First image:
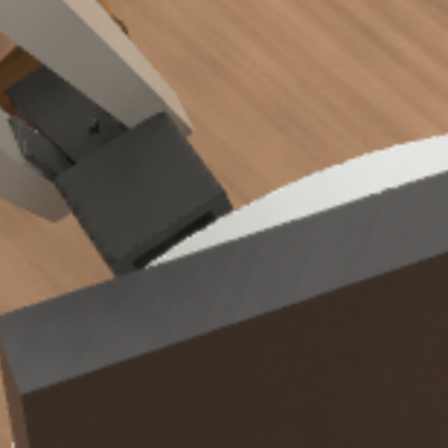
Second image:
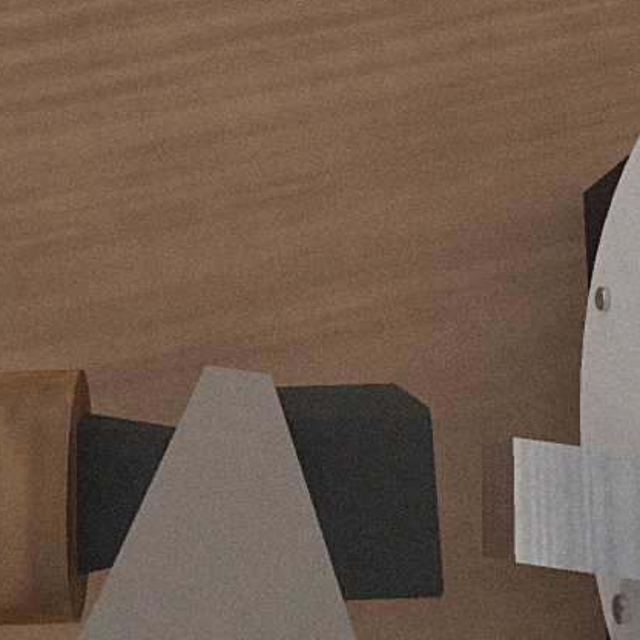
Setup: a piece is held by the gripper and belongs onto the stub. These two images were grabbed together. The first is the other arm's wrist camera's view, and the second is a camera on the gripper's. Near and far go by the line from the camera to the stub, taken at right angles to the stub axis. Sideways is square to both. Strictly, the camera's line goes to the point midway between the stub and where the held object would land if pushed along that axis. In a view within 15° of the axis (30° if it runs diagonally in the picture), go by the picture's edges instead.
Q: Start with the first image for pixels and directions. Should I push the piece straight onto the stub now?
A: Not yet. Tilt the piece's back end 9° right, pivoting on its leading end. Roll it 15° counterclockwise, as seen from its back end. Shift the piece 0.9 mm left and 0.6 mm closer to the camera. Then slide it straight on.

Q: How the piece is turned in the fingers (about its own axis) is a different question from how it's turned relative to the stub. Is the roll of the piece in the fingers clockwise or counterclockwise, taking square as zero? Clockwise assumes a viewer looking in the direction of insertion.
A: counterclockwise
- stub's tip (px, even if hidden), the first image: (200, 307)
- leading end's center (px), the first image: (181, 255)
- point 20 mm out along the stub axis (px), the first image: (156, 213)
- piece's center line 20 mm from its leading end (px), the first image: (123, 172)
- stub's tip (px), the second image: (497, 498)
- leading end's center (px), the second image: (416, 479)
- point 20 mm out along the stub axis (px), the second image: (348, 477)
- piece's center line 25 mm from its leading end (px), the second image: (232, 485)
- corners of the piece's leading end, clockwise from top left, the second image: (393, 381), (431, 406), (445, 601), (404, 542)
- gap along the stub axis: 10.7 mm
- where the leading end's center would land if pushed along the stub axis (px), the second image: (496, 490)
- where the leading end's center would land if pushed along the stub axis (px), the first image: (205, 306)
